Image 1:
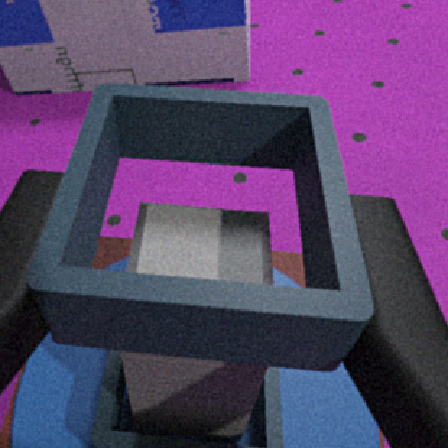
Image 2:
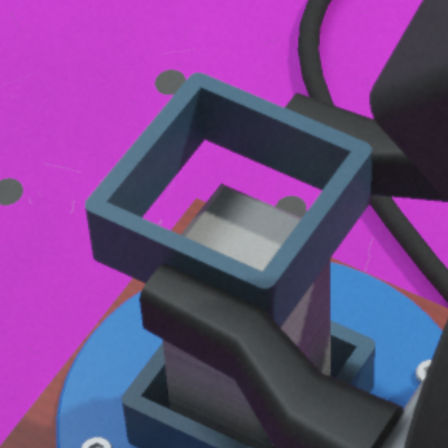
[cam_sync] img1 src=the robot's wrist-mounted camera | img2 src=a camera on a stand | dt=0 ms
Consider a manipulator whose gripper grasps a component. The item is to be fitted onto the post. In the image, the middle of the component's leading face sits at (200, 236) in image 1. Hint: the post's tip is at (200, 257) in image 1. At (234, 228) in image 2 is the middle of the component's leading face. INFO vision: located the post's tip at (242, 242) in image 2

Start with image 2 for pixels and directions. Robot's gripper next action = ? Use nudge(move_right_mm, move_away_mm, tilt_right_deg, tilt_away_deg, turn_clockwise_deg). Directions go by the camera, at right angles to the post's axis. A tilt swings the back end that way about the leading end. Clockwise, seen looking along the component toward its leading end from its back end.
nudge(1.5, -0.6, 0, 0, 0)

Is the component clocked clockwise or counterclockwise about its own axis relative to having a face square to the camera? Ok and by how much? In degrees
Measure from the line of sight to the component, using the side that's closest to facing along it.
33.7° clockwise
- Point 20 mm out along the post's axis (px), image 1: (206, 175)
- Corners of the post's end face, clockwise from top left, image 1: (148, 204), (260, 213), (264, 322), (129, 309)
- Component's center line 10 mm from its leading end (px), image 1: (202, 196)
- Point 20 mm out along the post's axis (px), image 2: (238, 173)
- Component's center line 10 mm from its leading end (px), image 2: (231, 193)
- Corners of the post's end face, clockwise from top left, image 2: (224, 187), (315, 227), (261, 300), (168, 258)
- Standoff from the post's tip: 3.7 mm
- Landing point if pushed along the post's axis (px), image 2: (234, 240)
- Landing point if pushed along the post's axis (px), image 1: (199, 249)
